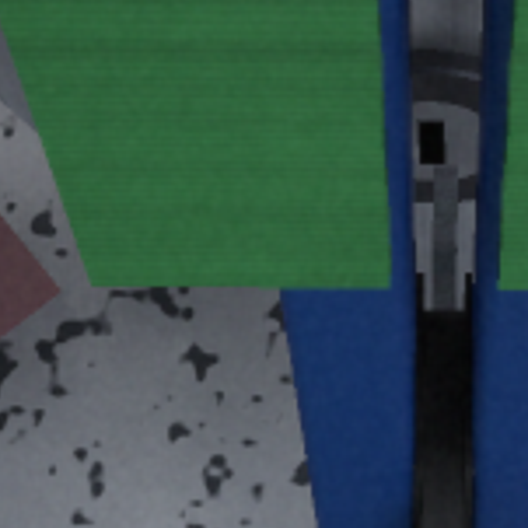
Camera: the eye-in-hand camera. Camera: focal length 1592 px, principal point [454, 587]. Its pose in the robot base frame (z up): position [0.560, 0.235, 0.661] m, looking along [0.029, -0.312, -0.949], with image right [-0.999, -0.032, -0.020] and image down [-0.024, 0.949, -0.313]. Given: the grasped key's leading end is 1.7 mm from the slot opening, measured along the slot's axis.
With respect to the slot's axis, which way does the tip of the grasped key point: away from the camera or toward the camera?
Away

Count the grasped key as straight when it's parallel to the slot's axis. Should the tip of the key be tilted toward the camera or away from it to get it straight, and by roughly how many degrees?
Toward the camera, 6°

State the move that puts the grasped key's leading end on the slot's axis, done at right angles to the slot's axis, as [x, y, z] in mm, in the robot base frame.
[1.3, 0.0, 2.6]

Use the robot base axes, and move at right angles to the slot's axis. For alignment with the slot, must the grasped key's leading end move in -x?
No

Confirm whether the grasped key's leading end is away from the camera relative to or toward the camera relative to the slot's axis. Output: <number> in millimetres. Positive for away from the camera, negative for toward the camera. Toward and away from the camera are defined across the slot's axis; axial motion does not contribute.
2.5

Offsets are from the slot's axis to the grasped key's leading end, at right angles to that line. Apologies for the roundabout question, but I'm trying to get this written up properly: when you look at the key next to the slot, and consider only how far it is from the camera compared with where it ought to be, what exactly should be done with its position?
Move it closer to the camera

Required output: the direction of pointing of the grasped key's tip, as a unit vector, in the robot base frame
[0.03, -0.99, -0.10]

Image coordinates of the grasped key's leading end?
[445, 172]

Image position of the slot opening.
[431, 142]

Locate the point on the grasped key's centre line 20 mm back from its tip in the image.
[444, 344]

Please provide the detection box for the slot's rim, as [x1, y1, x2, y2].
[416, 119, 446, 164]

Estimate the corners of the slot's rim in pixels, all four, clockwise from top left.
[416, 119], [444, 119], [446, 164], [420, 164]

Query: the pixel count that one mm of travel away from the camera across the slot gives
5.9

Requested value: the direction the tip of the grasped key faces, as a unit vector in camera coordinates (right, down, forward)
[0.00, -0.92, 0.40]

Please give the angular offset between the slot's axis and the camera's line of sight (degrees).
56
